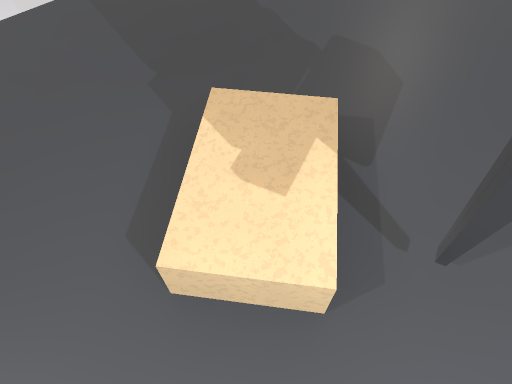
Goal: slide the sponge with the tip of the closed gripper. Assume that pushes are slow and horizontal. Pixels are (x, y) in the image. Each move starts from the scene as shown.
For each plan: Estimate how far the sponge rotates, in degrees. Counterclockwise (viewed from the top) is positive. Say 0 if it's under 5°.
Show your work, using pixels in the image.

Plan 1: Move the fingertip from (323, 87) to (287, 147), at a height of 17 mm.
Center of mass: (261, 187)
Looking along the push, its line passes 2 mm left of the center of mass.
That leaves almost no lever to turn it.
Answer: 0

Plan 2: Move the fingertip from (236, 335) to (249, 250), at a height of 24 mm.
Center of mass: (261, 187)
The line of the push goes through the center of mass.
That leaves almost no lever to turn it.
Answer: 0

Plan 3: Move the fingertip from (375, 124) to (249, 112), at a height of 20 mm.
Center of mass: (261, 187)
Looking along the push, its line passes 44 mm right of the center of mass.
Pushing on the right turns it counterclockwise.
Answer: 34

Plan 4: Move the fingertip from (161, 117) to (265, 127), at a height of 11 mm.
Center of mass: (261, 187)
Looking along the push, its line passes 44 mm left of the center of mass.
Pushing on the left turns it clockwise.
Answer: -23

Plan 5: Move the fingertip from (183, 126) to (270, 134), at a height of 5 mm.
Center of mass: (261, 187)
Looking along the push, its line passes 45 mm left of the center of mass.
Pushing on the left turns it clockwise.
Answer: -25

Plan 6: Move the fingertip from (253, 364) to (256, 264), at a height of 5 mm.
Center of mass: (261, 187)
Looking along the push, its line passes 1 mm left of the center of mass.
That leaves almost no lever to turn it.
Answer: 0
